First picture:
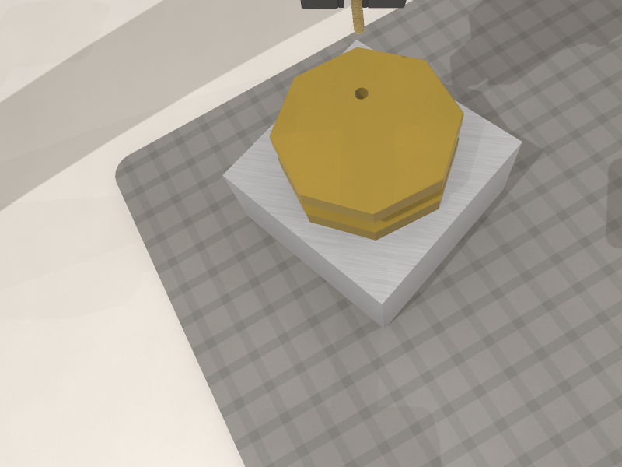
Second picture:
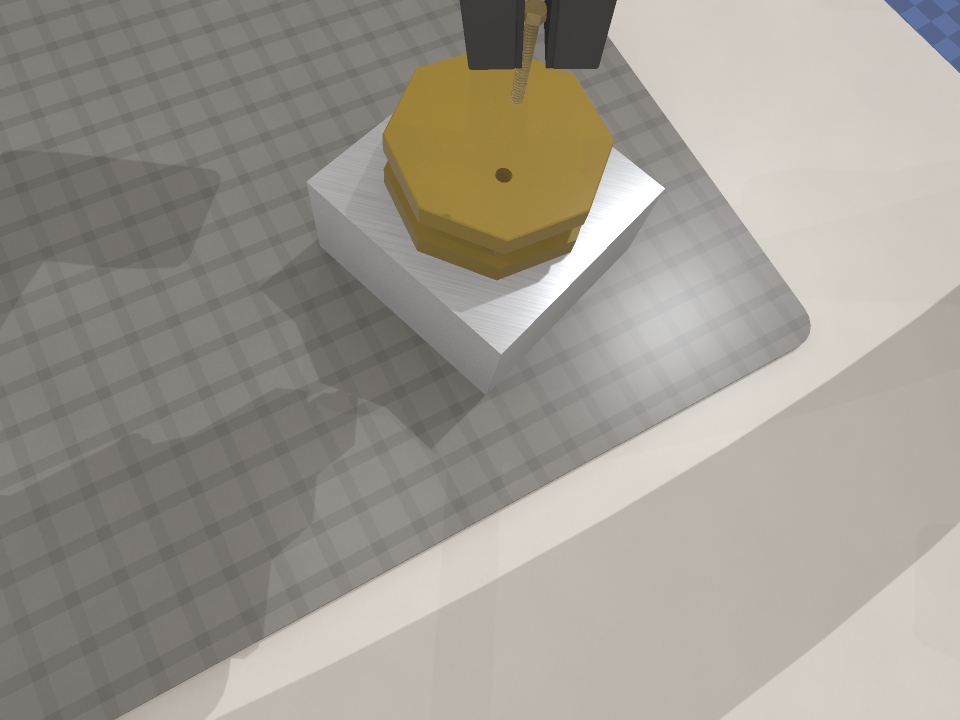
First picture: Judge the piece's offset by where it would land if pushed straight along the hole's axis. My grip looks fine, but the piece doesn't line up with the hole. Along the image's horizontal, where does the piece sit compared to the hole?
To the right of it.
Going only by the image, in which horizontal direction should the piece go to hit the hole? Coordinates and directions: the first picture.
Leftward
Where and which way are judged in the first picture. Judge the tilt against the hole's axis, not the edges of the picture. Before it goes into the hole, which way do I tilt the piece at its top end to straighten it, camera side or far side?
Far side
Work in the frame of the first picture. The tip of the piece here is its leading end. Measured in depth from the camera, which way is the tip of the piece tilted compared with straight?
Away from the camera
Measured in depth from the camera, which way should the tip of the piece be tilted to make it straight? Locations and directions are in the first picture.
Toward the camera
